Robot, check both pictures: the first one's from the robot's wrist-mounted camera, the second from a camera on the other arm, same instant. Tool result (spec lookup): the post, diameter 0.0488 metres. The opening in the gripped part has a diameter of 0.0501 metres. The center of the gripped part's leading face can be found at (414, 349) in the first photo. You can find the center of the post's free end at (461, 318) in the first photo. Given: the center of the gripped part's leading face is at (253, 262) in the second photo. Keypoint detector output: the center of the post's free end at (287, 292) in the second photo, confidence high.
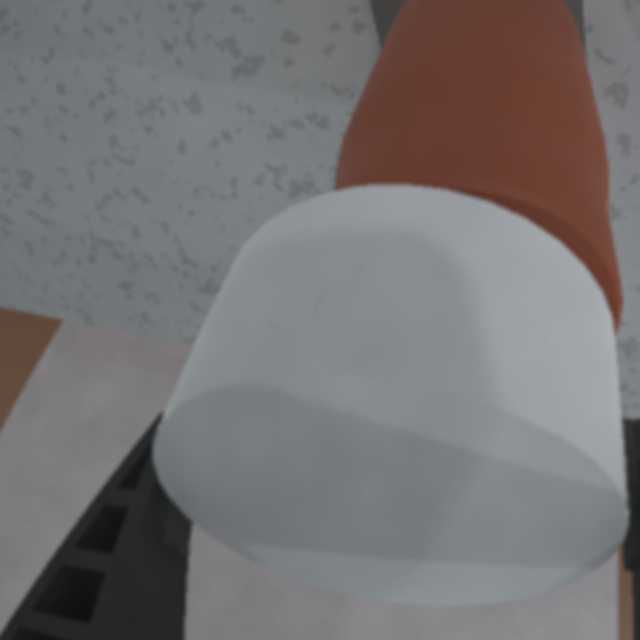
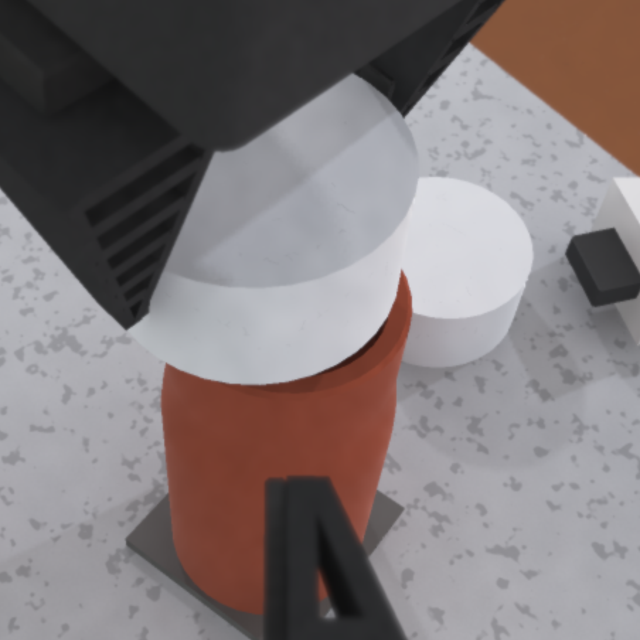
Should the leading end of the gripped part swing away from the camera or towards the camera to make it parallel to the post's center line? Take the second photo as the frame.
towards

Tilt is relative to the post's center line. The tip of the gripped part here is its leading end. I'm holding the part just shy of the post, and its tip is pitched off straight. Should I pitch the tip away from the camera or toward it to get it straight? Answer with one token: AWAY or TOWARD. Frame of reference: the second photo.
TOWARD

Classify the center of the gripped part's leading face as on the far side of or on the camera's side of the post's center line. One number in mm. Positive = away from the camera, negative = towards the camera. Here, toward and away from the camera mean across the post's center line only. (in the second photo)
-1.5

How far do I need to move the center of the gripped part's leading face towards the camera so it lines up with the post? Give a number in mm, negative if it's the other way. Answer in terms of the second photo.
-1.5

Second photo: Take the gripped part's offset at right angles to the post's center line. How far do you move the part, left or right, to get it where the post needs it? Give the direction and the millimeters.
6.9 mm right
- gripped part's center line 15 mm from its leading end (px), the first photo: (398, 441)
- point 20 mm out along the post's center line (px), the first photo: (453, 428)
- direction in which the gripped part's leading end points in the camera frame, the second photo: [-0.02, 0.56, 0.83]
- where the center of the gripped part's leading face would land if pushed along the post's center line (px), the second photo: (251, 296)
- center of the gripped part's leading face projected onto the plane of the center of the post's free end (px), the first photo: (421, 298)
